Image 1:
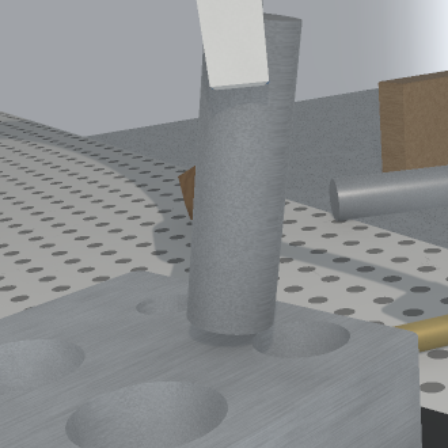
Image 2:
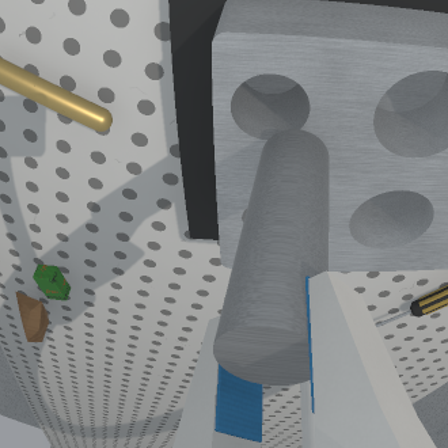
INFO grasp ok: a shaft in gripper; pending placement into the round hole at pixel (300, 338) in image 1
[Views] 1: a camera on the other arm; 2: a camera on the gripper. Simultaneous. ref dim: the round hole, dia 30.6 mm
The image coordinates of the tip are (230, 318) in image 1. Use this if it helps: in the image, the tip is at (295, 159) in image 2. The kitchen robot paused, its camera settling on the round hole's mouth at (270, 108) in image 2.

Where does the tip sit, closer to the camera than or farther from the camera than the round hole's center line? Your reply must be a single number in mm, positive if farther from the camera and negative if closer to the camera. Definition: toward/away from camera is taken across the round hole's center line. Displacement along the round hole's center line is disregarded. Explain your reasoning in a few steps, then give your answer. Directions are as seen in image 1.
Image 1: tip at (230, 318), round hole at (300, 338)
Image 2: tip at (295, 159), round hole at (270, 108)
Let g be the gap along the axis, d the offset away from image 1's camera, and s the offset to the right in image 1
s ≈ -21.2 mm
In image 1 it looks 8.0 mm out along the axis: 0.93 g + 0.37 d + 0.01 s = 8.0
In image 2 it looks 10.6 mm across the axis (right is positive): -0.72 d - 0.69 s = 10.6
Solving: g = 6.6 mm, d = 5.6 mm
Answer: +5.6

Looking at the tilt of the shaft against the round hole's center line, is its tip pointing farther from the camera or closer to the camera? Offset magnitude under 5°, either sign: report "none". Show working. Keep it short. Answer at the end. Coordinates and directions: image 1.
If it were straight, the shaft would be seen about 70° from end-on
It's seen about 69° from end-on
Its tail end leans 70 - 69 = 1° closer to the camera, so its tip points farther from the camera
Answer: none
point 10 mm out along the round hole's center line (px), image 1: (298, 308)
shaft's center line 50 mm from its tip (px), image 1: (242, 160)
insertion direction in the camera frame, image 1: [0.07, 0.94, 0.33]
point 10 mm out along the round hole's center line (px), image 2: (269, 123)
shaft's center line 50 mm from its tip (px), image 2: (284, 245)
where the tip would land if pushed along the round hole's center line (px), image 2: (294, 148)
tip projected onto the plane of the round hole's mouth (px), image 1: (232, 338)

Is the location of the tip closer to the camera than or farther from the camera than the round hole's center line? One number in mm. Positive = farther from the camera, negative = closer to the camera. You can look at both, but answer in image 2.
+19.7
